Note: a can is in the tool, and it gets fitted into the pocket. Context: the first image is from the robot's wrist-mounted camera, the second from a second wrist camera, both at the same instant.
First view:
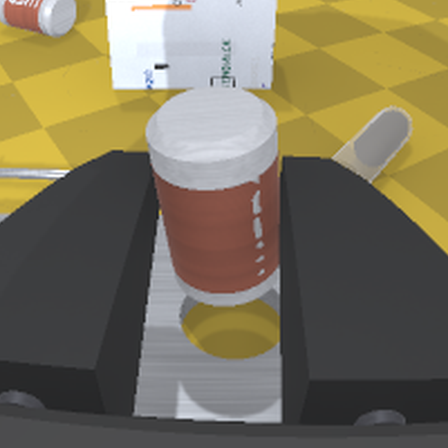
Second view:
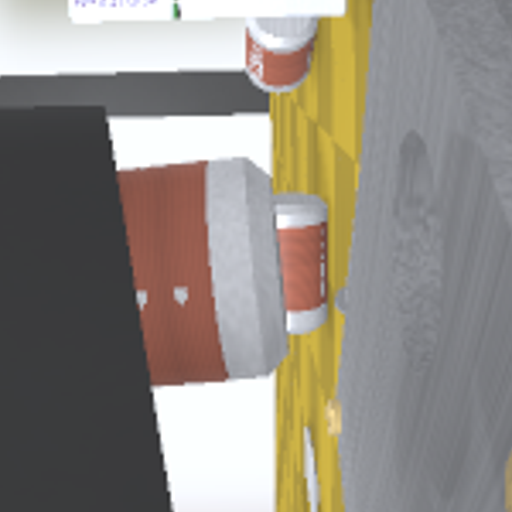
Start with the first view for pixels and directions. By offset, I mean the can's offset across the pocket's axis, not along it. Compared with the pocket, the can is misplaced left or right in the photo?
Left

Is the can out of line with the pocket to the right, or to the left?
left

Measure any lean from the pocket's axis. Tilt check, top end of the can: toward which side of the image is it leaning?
Left
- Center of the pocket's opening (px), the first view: (234, 315)
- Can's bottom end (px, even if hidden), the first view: (228, 271)
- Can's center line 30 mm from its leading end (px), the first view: (213, 142)
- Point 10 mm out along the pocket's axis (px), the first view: (236, 282)
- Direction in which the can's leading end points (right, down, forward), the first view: [0.11, 0.76, 0.64]
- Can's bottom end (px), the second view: (279, 264)
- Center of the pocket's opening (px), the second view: (413, 252)
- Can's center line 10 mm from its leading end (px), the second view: (172, 275)
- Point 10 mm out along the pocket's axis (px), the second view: (305, 256)
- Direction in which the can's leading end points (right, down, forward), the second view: [0.99, -0.12, -0.08]
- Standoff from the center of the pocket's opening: 12.3 mm
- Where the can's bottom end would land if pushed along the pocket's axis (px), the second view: (411, 259)
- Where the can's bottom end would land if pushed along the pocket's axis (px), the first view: (227, 312)

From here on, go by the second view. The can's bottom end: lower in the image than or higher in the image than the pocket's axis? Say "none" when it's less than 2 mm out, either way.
none
